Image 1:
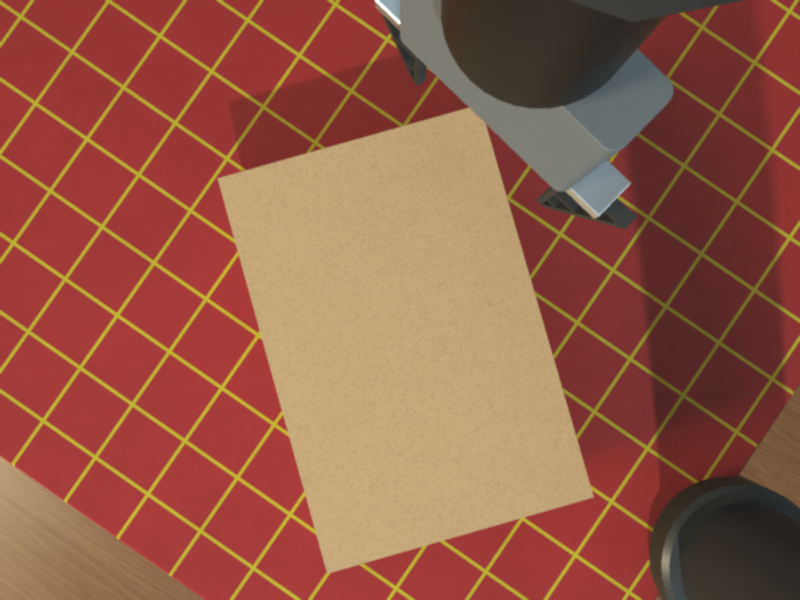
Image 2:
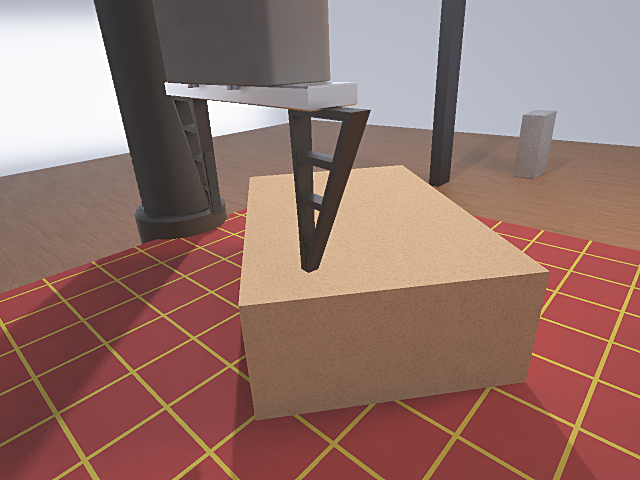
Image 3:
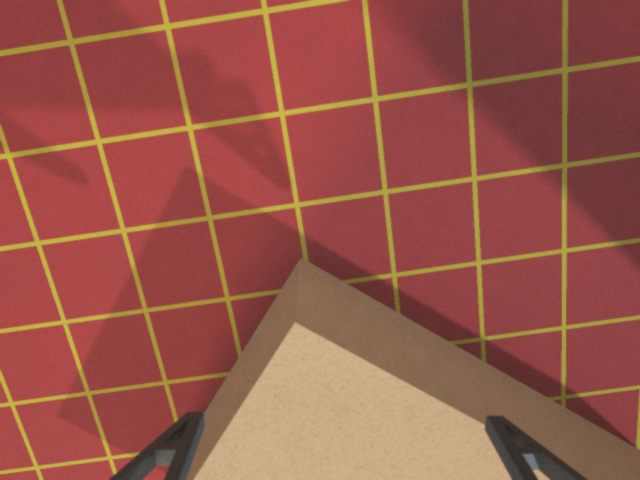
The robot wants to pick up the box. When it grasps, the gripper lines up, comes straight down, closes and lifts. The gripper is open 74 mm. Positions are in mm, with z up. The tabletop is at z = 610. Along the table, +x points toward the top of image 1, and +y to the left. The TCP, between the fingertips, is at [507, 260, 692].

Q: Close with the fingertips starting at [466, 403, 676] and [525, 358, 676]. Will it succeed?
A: No.
